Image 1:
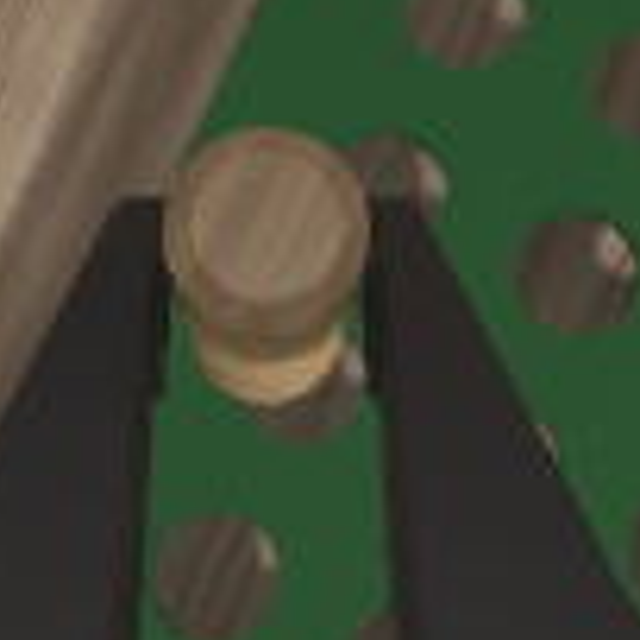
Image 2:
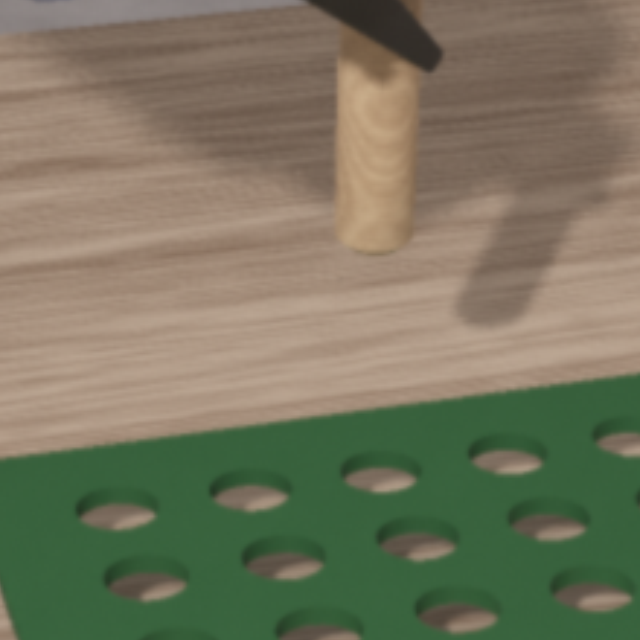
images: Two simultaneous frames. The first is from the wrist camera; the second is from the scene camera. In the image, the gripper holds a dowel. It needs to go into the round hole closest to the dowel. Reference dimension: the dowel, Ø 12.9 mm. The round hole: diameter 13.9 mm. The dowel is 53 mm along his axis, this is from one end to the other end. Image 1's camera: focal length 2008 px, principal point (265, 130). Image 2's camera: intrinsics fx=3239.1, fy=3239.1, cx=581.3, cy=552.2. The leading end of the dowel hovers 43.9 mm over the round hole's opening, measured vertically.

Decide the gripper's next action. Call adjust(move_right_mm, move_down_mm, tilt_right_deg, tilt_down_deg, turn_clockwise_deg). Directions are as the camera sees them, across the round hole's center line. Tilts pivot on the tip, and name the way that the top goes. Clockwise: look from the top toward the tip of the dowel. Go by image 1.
adjust(-0.3, -1.6, -5, -2, 0)
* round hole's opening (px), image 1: (300, 379)
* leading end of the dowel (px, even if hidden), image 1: (266, 329)
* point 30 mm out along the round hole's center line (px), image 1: (276, 336)
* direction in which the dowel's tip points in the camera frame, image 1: [0.00, 0.21, 0.98]
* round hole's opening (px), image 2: (380, 470)
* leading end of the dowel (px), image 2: (374, 241)
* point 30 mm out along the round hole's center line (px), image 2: (380, 313)
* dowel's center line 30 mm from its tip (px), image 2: (378, 77)
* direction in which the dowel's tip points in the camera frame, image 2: [-0.06, 0.80, 0.60]
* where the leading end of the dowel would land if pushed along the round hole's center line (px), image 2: (374, 474)
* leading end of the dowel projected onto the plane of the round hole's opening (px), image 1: (302, 394)
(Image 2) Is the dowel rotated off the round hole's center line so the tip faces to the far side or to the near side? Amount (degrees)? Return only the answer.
far side, 5°
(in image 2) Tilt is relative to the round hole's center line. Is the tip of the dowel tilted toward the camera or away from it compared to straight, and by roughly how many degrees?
Away from the camera, 5°
